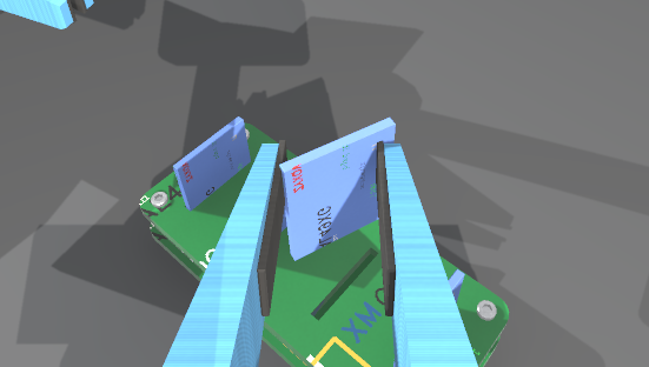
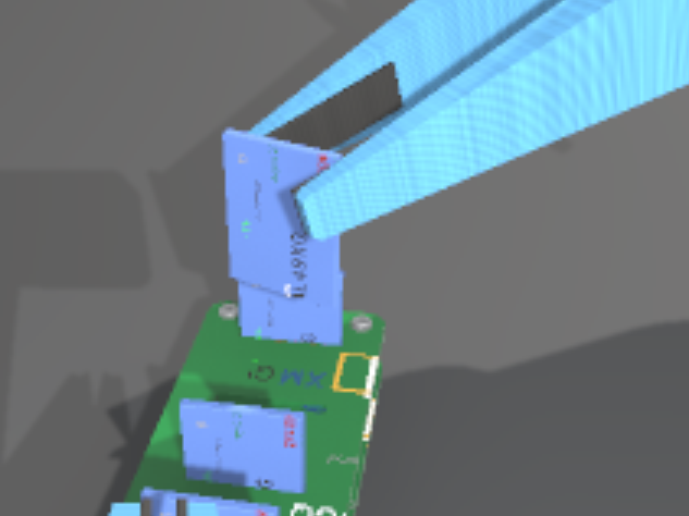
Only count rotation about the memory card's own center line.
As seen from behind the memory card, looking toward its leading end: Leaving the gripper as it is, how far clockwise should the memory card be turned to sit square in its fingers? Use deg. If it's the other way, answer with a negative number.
+29
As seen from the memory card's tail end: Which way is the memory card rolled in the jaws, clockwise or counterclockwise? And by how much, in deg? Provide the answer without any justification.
Counterclockwise, 29°
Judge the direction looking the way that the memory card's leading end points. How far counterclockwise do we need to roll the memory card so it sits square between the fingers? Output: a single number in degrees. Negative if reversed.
-29
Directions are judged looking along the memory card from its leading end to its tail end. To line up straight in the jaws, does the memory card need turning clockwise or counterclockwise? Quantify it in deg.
Counterclockwise, 29°
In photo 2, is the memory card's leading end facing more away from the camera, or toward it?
Away
